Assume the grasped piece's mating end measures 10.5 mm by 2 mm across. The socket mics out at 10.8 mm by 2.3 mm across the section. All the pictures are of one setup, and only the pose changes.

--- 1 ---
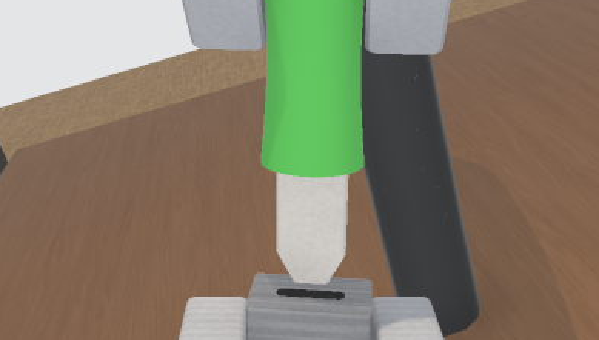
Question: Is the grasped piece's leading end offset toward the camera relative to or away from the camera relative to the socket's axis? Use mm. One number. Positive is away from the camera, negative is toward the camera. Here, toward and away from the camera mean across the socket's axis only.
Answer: 0

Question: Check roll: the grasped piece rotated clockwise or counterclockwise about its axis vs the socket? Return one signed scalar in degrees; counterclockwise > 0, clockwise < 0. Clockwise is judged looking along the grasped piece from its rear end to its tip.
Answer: 0

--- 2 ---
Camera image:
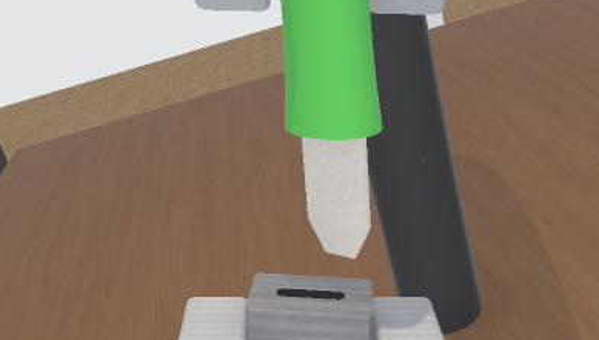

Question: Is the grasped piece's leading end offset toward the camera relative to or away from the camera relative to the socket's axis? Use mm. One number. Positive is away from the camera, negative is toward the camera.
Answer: 0

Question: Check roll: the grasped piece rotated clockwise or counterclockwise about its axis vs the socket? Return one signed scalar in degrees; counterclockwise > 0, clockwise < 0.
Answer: -28

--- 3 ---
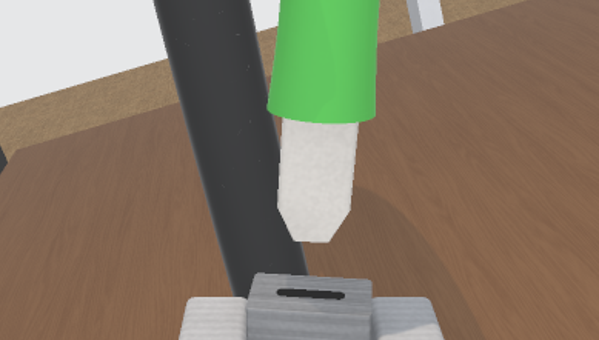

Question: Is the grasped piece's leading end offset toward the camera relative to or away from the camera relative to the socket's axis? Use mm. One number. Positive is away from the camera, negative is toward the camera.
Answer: -2

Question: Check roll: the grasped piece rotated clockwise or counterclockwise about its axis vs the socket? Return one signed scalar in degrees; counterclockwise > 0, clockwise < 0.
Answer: 7

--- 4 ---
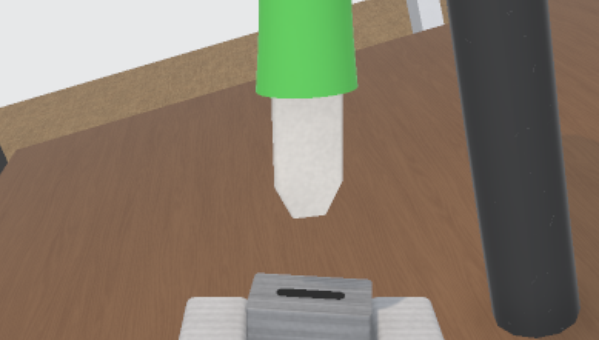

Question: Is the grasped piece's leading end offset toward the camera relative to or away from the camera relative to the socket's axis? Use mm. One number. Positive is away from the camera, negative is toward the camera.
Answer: 3

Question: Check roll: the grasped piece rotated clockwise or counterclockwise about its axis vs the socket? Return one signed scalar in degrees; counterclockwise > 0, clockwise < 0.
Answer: 19

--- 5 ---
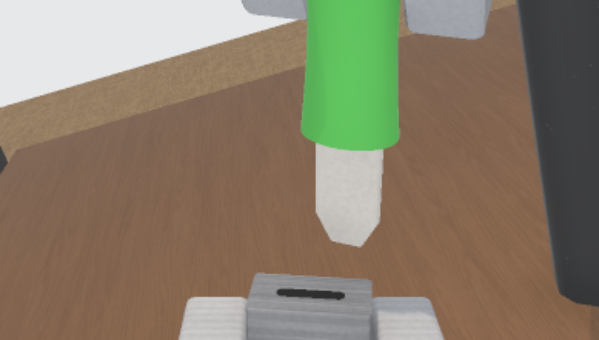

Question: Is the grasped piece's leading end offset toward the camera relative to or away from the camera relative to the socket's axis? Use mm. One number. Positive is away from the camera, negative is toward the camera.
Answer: 7

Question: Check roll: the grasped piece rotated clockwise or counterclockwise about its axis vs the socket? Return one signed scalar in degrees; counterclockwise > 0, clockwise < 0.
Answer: -15
